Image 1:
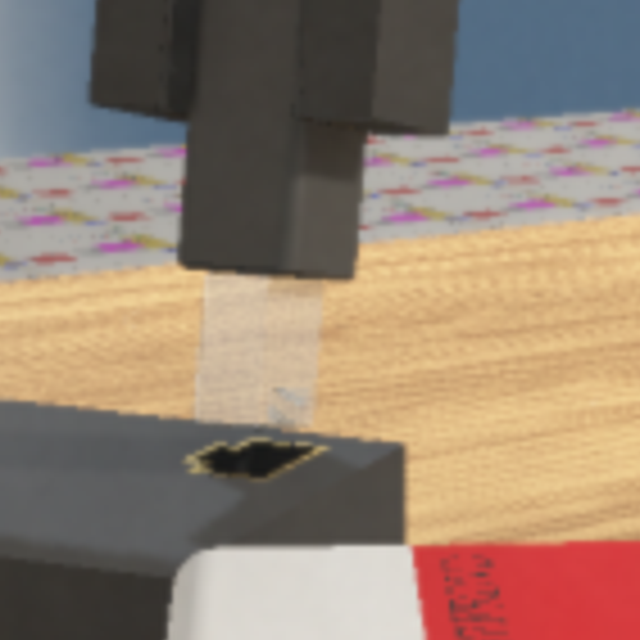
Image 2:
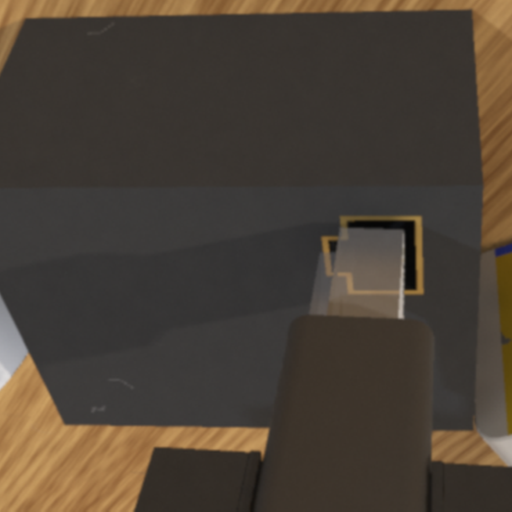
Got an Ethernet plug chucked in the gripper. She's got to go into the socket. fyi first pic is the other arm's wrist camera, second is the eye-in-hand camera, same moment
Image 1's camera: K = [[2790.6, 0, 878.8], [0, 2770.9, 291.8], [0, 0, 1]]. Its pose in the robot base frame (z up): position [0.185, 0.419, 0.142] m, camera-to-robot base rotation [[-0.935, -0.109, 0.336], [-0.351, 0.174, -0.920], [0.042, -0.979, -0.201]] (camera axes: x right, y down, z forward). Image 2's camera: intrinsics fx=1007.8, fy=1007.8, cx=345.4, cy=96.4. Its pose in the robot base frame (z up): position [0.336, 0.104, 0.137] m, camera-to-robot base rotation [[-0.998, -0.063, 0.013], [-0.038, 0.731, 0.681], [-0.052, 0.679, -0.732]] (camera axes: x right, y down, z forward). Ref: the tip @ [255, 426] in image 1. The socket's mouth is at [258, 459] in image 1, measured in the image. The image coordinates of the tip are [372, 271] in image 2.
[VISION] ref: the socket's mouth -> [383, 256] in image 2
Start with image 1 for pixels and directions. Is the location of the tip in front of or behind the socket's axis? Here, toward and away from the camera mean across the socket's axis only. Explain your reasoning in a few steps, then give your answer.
Image 1: tip at [255, 426], socket at [258, 459]
Image 2: tip at [372, 271], socket at [383, 256]
Let g be the gap along the axis, d the offset away from image 1's camera, and s the offset to the right in image 1
s ≈ -0.3 mm
In image 1 it looks 3.3 mm out along the axis: 0.96 g + 0.26 d = 3.3
In image 2 it looks 1.6 mm out along the axis: 0.79 g - 0.53 d - 0.31 s = 1.6
Solving: g = 3.0 mm, d = 1.6 mm
Answer: behind

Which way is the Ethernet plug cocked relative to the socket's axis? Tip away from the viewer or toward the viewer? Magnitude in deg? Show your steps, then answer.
If it were straight, the Ethernet plug would be seen about 75° from end-on
It's seen about 87° from end-on
Its rear end leans 87 - 75 = 12° away from the viewer, so its tip points toward the viewer
Answer: 12° toward

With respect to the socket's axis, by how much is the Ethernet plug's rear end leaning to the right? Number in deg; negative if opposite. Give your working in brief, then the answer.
Tip at [255, 426]
30 mm back along its center line: [279, 125]
If it were straight, that would be at [254, 126]
The difference has a component of 25.4 px to the right
At about 10.5 px/mm, that's 25.4 / 10.5 = 2.4 mm
Its rear end leans asin(2.4 / 30) = 5° that way, so its tip points to the left
Answer: 5

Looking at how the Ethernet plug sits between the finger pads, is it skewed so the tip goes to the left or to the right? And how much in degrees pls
0°
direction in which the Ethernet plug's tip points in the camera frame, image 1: [-0.07, 1.00, -0.02]
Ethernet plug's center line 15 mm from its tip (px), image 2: [362, 375]
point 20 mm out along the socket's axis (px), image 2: [377, 424]
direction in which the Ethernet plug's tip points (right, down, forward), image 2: [0.09, -0.50, 0.86]
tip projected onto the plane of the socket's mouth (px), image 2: [373, 249]
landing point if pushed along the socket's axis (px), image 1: [255, 455]
